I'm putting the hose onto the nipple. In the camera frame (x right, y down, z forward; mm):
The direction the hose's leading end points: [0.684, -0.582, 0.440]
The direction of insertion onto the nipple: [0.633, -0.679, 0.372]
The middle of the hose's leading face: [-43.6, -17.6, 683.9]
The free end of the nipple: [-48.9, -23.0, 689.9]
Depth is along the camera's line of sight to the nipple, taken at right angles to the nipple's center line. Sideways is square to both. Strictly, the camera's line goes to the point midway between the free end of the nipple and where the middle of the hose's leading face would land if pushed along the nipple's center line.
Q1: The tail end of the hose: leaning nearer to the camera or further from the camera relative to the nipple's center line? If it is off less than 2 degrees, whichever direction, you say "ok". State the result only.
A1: Nearer
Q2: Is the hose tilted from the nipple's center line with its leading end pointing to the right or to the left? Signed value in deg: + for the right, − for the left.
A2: +6.3
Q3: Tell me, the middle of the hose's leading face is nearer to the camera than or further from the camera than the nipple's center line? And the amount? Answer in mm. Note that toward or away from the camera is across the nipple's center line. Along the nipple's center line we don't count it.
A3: Nearer, 6 mm
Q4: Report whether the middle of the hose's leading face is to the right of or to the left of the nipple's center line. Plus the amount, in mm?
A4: Right, 7 mm
